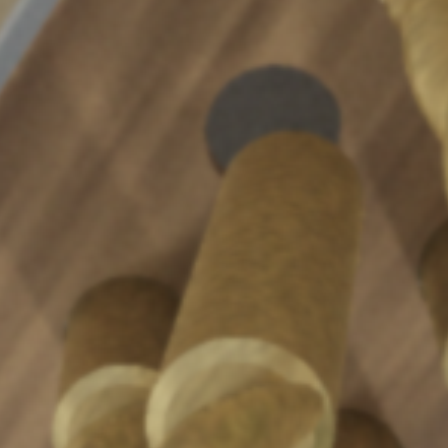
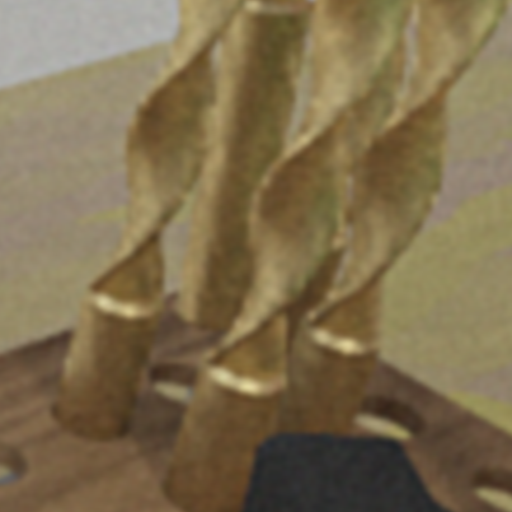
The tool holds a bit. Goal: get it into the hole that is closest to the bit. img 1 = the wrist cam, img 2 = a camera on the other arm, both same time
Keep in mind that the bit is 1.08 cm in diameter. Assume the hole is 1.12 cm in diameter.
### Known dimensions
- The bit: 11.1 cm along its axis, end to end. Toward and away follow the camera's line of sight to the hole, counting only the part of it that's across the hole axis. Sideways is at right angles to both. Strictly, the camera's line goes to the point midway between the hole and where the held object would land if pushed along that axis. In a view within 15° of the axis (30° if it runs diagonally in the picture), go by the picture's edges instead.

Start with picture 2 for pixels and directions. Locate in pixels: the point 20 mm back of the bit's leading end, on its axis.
(235, 194)

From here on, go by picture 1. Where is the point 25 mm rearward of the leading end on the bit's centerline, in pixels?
(269, 300)

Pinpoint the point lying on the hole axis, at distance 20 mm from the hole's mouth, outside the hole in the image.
(283, 204)

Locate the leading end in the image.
(293, 197)

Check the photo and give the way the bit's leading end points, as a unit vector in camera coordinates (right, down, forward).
[0.11, -0.36, 0.92]

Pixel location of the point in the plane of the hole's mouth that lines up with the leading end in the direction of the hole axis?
(286, 153)

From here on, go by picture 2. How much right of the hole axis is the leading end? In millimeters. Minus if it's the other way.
1

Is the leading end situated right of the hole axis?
Yes

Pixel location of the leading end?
(213, 317)

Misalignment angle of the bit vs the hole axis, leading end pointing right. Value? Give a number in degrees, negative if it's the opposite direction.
6

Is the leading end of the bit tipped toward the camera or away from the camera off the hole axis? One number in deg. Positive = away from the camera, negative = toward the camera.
0

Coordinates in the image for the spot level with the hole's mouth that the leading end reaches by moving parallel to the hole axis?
(191, 389)

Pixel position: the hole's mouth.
(185, 382)

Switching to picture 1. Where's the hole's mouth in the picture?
(274, 133)

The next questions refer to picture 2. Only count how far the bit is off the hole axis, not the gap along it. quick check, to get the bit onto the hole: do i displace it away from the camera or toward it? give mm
away from the camera, 2 mm

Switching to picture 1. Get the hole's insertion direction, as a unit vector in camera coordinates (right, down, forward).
[0.01, -0.37, 0.93]
